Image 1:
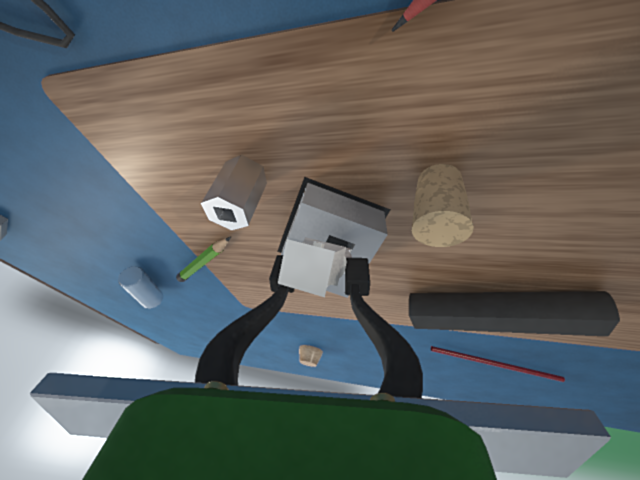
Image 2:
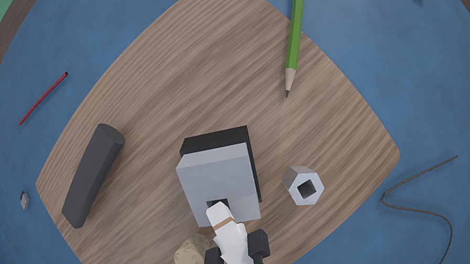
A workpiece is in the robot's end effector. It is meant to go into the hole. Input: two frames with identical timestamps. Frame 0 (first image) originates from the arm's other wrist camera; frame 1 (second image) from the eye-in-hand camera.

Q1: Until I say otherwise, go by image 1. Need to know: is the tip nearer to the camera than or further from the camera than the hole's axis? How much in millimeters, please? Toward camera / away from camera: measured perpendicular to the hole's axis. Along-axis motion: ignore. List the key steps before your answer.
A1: Image 1: tip at [338, 254], hole at [338, 247]
Image 2: tip at [215, 207], hole at [218, 206]
Let g be the gap along the axis, d the offset away from image 1's camera, and s the offset to the right in image 1
s ≈ 0.4 mm
In image 1 it looks 3.5 mm out along the axis: 0.61 g + 0.79 d = 3.5
In image 2 it looks 1.0 mm out along the axis: 0.63 g - 0.6 d + 0.5 s = 1.0
Solving: g = 3.2 mm, d = 2.0 mm
=> Further, 2.0 mm

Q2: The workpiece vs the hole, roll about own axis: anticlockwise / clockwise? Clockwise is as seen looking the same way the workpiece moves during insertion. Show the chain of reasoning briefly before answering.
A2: Across its tip, its midline runs from [337, 260] to [340, 247]
Matched to the hole, that would run from [335, 260] to [341, 248]
So it's rolled about 14° anticlockwise
=> Anticlockwise

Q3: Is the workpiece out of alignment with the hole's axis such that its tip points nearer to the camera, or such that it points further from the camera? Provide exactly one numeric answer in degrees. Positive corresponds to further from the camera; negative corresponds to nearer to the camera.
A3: 32

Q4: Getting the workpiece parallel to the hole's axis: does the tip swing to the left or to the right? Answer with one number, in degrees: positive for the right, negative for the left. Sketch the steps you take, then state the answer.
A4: Tip at [338, 254]
50 mm back along its center line: [306, 267]
If it were straight, that would be at [332, 339]
The difference has a component of 30.0 px to the left
At about 2.83 px/mm, that's 30.0 / 2.83 = 10.6 mm
Its back end leans asin(10.6 / 50) = 12° that way, so its tip points to the right
=> -12

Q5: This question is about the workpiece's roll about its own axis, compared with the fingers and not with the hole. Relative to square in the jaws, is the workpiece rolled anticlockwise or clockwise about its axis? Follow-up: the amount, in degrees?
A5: Clockwise, 11 degrees
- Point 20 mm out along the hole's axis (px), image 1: [336, 273]
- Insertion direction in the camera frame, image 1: [0.09, -0.59, 0.80]
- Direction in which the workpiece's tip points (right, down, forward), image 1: [0.28, -0.04, 0.96]
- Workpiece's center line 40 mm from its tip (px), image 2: [245, 261]
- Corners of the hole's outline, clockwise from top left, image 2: [205, 201], [226, 198], [230, 210], [210, 213]
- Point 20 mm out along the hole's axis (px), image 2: [215, 227]
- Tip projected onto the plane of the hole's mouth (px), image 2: [216, 204]
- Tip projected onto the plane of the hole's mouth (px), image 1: [339, 250]

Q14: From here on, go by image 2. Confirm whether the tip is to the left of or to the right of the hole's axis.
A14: Left

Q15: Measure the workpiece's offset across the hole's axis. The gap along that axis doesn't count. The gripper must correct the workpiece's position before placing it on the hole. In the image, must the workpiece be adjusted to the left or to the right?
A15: To the right
